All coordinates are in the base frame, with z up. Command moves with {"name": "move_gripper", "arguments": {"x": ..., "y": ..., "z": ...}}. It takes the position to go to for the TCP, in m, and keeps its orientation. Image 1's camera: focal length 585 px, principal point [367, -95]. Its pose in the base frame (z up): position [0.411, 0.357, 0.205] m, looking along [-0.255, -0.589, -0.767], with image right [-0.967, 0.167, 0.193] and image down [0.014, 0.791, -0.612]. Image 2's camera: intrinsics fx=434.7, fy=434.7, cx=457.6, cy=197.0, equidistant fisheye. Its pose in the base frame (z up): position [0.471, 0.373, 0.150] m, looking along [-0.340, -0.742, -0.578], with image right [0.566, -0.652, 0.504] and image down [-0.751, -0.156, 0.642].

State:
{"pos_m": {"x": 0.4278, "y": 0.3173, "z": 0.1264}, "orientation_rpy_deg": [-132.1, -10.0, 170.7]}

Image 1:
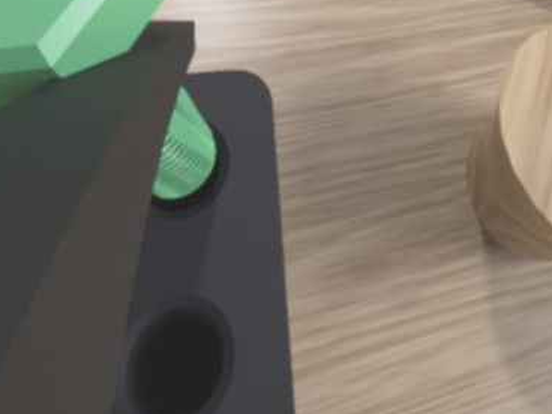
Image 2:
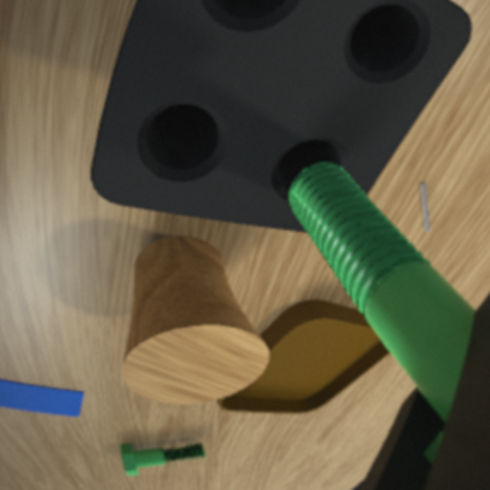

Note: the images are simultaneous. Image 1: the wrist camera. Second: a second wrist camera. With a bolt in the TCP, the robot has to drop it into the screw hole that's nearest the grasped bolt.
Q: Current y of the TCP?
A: 0.3173 m

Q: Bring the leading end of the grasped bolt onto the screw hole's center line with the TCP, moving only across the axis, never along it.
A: {"name": "move_gripper", "arguments": {"x": 0.4278, "y": 0.3169, "z": 0.1264}}
